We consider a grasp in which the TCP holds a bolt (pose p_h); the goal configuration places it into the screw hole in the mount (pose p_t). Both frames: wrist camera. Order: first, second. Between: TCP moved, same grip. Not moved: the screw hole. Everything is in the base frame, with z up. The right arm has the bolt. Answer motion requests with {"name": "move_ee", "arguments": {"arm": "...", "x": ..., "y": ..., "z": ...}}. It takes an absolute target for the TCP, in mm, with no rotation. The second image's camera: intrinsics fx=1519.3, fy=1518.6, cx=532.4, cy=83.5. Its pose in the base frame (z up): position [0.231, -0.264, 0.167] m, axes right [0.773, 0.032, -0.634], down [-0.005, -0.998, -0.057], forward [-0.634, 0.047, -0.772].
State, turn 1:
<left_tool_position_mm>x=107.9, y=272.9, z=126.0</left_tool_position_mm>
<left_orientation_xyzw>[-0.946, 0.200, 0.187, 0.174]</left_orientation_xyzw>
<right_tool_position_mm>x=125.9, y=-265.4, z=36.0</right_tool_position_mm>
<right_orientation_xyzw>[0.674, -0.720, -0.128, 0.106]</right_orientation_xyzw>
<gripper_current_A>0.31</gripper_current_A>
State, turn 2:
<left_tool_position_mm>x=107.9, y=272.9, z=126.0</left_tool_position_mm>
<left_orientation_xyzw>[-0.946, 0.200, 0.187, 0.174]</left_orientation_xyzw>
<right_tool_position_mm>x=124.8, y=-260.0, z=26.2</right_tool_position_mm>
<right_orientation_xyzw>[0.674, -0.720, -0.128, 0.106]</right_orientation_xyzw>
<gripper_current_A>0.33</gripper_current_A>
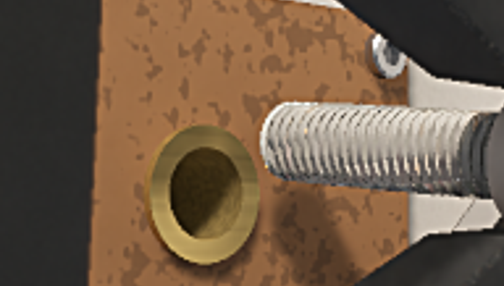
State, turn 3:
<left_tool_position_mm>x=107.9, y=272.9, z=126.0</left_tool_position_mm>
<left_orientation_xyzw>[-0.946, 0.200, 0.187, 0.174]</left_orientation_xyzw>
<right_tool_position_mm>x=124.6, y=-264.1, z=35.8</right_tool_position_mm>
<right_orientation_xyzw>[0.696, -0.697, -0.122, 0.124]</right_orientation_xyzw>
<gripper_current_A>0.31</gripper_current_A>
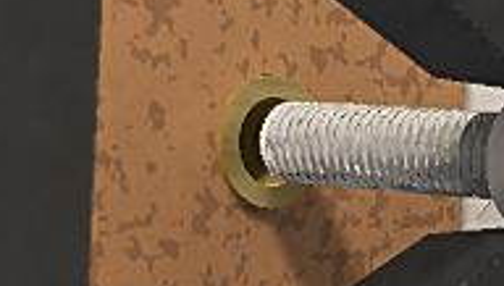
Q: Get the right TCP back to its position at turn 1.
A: {"name": "move_ee", "arguments": {"arm": "right", "x": 125.9, "y": -265.4, "z": 36.0}}
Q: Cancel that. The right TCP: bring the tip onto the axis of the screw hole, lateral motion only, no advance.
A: {"name": "move_ee", "arguments": {"arm": "right", "x": 124.6, "y": -264.2, "z": 35.3}}
